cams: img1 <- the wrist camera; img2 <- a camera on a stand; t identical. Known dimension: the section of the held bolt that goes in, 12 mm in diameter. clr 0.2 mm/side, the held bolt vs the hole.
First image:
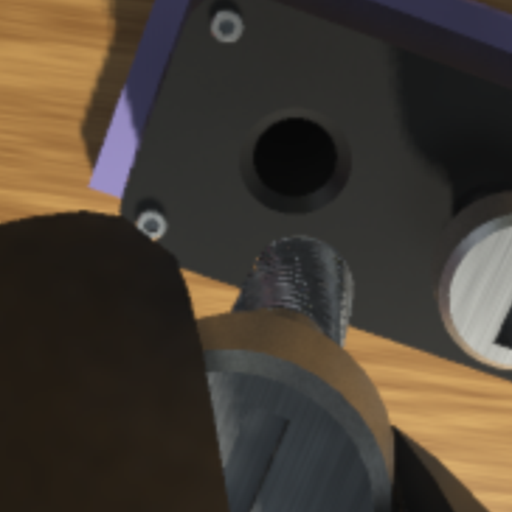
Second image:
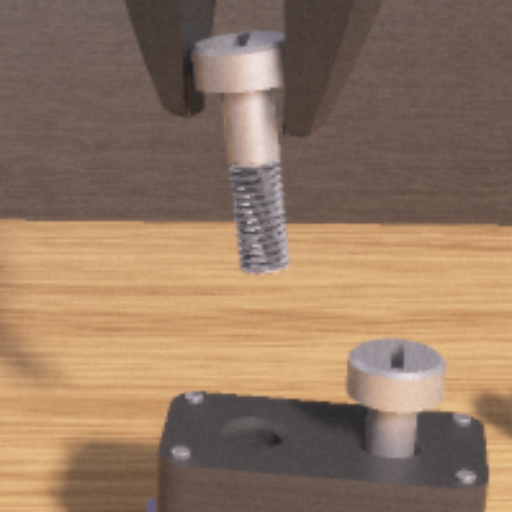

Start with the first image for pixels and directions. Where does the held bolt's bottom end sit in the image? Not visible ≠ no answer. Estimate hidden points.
(301, 283)
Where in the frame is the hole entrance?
(295, 161)
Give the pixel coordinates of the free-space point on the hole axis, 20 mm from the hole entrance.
(300, 210)
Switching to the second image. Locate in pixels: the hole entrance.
(256, 431)
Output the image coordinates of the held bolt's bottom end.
(265, 267)
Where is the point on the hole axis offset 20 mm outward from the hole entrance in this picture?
(261, 353)
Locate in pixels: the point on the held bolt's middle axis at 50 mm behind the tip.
(242, 51)
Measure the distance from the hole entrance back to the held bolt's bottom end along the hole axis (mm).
41.7 mm
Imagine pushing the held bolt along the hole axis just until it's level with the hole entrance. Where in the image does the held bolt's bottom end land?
(254, 433)
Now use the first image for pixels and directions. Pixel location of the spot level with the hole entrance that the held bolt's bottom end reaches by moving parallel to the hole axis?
(290, 166)
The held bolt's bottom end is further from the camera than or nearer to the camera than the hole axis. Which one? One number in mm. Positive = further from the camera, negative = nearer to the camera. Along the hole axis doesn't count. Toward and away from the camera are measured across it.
0.7
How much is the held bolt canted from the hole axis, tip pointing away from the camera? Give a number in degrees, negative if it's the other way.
7
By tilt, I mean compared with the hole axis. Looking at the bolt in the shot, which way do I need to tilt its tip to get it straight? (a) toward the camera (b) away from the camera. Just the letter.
a
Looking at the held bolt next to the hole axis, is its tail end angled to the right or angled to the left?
Left
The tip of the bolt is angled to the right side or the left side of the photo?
It is angled to the right side.
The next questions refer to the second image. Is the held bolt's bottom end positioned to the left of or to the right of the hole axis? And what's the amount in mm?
Left, 0.4 mm
